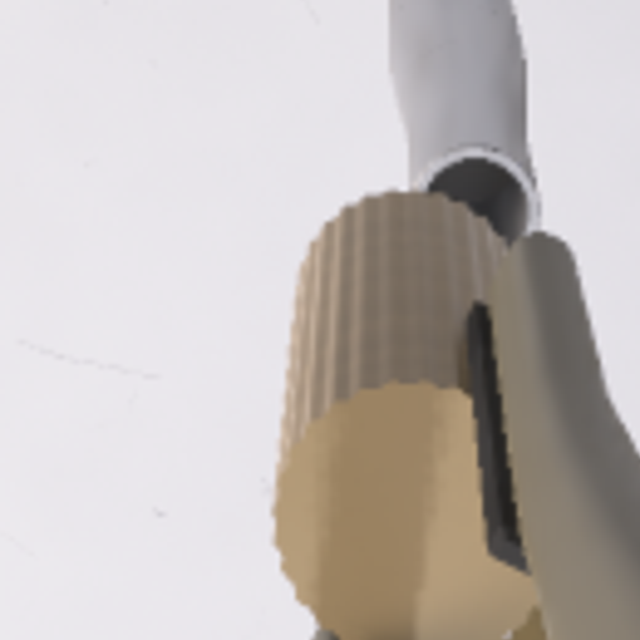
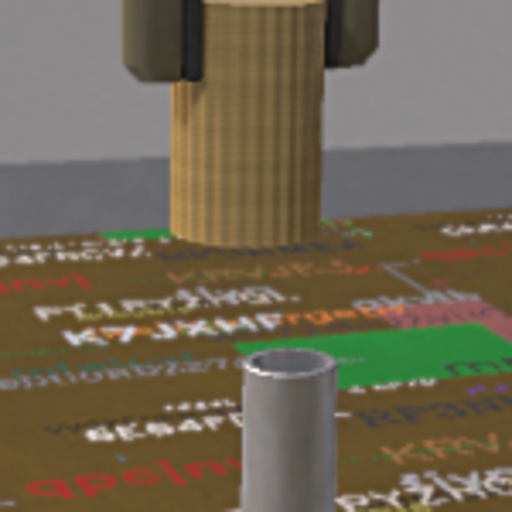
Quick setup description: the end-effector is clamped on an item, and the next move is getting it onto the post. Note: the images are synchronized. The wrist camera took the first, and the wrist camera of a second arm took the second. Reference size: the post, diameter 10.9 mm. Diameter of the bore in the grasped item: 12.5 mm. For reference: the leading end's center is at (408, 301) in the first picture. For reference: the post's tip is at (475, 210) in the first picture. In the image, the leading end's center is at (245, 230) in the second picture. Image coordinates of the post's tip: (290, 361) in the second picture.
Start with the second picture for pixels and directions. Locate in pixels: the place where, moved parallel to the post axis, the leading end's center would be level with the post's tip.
(244, 355)
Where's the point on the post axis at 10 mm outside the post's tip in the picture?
(292, 278)
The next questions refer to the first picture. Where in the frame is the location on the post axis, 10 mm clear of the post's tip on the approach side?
(482, 266)
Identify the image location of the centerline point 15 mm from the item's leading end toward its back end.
(412, 412)
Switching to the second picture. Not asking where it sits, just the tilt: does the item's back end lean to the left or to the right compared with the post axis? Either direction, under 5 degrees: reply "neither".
neither
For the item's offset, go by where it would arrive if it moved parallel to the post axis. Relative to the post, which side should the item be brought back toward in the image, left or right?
Right
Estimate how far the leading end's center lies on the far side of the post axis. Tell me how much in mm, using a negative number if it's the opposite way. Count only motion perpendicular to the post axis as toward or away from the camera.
2.3
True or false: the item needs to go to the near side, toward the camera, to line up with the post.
True
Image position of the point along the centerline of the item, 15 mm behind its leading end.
(247, 101)
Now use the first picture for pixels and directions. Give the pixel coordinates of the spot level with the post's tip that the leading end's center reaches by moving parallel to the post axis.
(406, 213)
